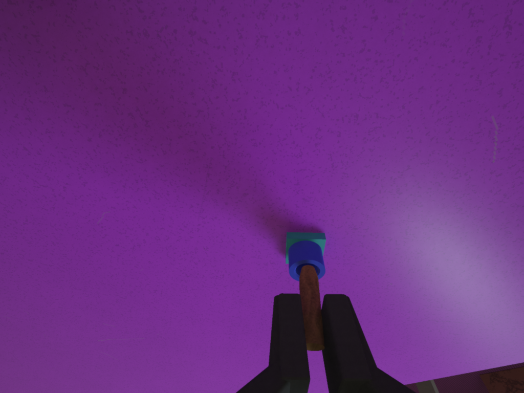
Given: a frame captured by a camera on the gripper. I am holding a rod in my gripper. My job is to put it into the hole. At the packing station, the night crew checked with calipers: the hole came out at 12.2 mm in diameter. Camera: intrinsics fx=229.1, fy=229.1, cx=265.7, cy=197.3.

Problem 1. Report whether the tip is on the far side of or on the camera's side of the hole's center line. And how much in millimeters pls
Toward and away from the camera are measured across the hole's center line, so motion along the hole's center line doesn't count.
Camera's side, 5 mm
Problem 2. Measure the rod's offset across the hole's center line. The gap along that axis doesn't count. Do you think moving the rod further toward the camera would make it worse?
Yes
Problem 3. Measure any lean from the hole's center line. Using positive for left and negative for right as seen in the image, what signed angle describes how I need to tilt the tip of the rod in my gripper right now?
3°
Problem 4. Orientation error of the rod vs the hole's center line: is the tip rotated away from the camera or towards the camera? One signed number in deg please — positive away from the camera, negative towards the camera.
-5
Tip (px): (308, 268)
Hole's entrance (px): (307, 271)
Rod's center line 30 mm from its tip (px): (311, 331)
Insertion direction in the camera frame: [0.05, -0.58, 0.81]
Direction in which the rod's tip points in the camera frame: [0.09, -0.65, 0.75]
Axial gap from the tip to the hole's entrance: 2 mm
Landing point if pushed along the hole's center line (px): (307, 265)
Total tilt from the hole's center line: 6°
